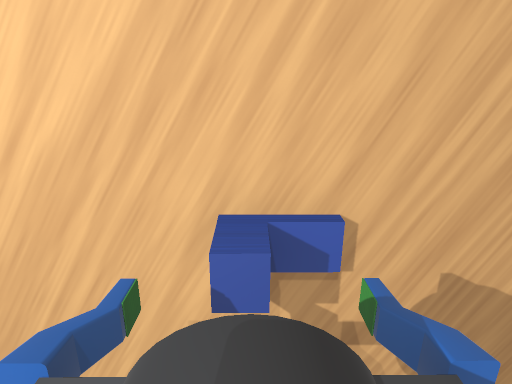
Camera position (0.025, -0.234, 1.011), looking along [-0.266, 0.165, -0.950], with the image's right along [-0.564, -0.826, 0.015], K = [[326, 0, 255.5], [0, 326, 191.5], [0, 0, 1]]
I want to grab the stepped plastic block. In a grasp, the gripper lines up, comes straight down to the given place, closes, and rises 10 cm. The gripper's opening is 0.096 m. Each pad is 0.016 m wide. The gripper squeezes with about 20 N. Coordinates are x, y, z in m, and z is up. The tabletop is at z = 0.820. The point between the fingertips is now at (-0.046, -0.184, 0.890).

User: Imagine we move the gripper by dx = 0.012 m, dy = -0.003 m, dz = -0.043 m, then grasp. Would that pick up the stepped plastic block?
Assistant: Yes

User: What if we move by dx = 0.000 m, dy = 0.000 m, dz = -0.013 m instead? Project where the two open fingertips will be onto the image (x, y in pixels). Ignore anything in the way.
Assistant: (148, 276) and (351, 276)

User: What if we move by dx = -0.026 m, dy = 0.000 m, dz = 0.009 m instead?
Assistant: (172, 349) and (395, 348)

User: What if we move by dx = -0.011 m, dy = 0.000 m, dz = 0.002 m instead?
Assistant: (154, 314) and (373, 313)

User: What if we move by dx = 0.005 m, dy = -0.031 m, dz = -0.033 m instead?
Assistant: (201, 217) and (388, 217)
